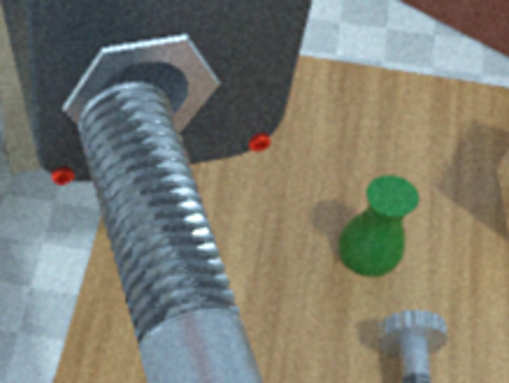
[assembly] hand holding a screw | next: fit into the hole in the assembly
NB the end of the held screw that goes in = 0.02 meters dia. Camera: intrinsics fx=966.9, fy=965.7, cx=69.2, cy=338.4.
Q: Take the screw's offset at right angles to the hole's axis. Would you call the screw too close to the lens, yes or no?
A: Yes
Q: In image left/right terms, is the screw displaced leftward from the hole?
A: Yes
